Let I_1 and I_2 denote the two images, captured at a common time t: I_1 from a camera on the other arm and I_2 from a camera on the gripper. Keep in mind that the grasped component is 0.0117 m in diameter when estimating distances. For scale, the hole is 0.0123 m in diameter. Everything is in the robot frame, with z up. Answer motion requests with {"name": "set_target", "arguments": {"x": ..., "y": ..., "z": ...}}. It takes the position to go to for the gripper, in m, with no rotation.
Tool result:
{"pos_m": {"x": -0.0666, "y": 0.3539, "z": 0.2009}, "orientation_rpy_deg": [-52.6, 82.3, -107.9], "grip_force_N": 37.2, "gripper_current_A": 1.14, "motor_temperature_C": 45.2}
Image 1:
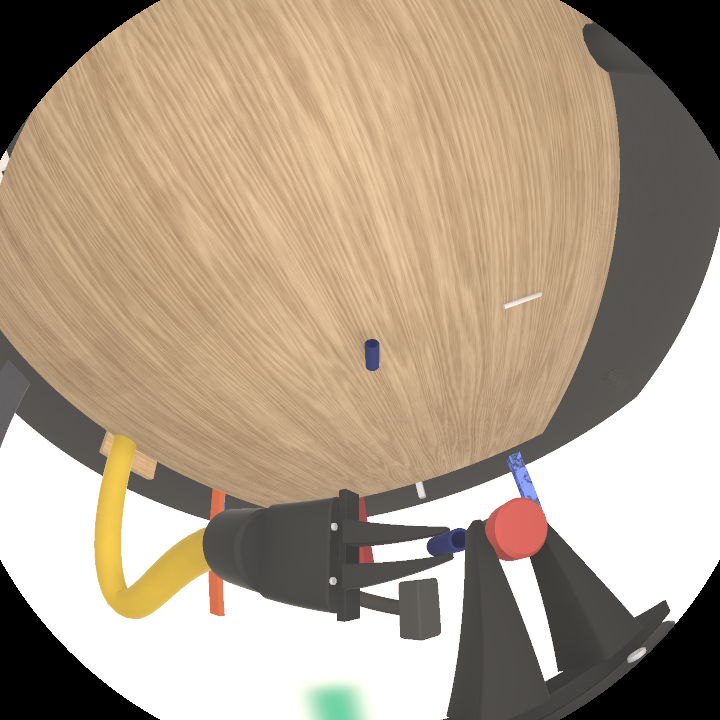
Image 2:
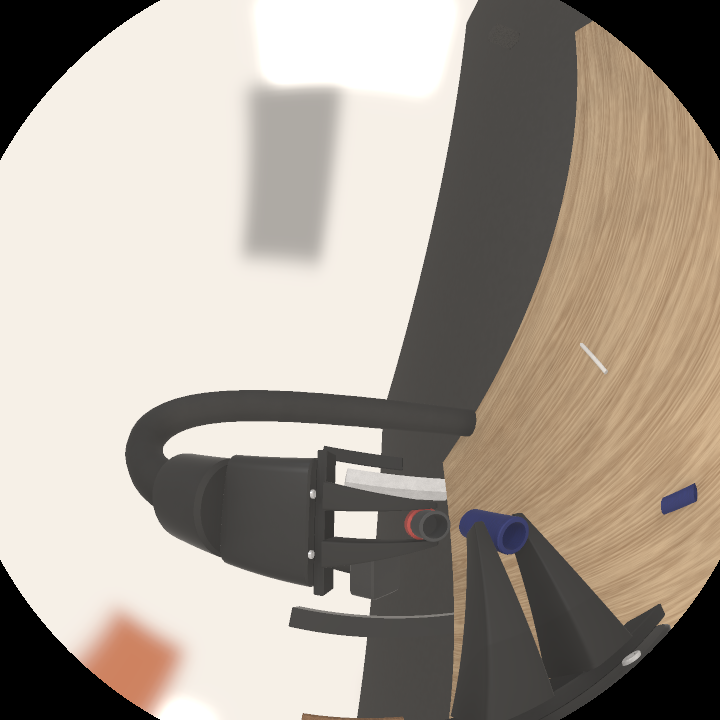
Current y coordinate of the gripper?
0.3539

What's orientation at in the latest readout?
[-52.6, 82.3, -107.9]
